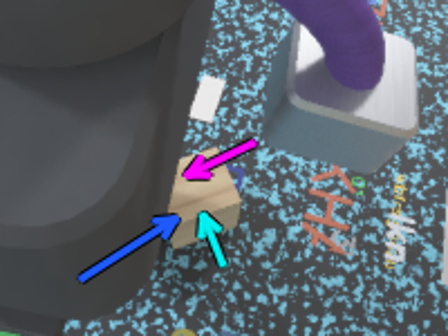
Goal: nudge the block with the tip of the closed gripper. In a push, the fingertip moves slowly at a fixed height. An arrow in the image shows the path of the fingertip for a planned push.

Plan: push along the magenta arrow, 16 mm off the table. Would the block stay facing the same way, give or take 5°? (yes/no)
no
